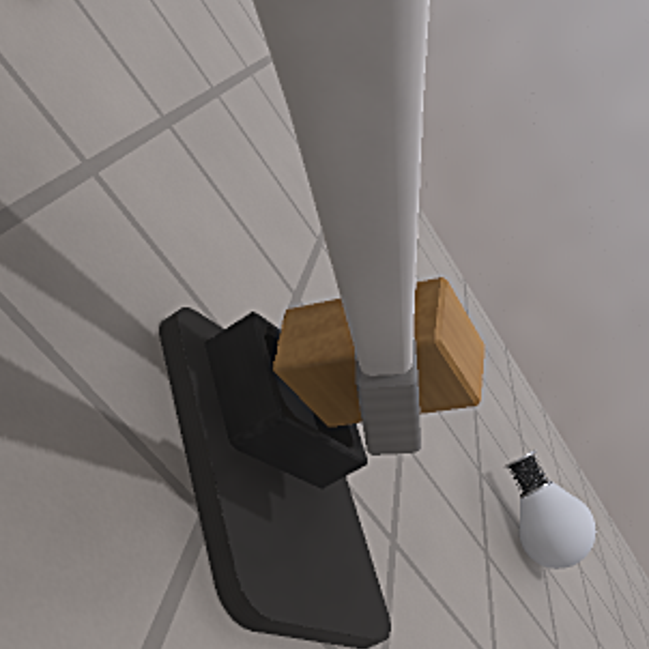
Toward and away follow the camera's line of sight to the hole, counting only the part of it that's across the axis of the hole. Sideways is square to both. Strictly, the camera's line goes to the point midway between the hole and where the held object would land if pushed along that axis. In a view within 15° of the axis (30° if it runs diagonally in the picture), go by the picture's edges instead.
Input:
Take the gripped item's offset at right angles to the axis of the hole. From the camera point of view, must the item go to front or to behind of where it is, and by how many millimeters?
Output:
To behind, 8.3 mm

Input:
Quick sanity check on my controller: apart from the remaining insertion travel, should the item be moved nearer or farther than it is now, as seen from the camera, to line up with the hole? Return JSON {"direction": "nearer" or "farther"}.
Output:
{"direction": "farther"}

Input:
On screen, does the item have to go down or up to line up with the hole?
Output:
Down

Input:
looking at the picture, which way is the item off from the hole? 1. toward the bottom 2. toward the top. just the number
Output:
2

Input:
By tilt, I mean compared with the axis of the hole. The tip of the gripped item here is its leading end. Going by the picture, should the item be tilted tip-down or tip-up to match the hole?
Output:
tip-down

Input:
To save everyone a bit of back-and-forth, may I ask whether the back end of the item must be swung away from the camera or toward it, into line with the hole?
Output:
Away

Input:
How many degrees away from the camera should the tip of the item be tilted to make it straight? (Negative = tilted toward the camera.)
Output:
-11°

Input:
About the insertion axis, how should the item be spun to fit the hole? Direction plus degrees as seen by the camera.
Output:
CCW 10°

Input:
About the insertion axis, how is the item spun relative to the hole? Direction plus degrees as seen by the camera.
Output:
CW 10°
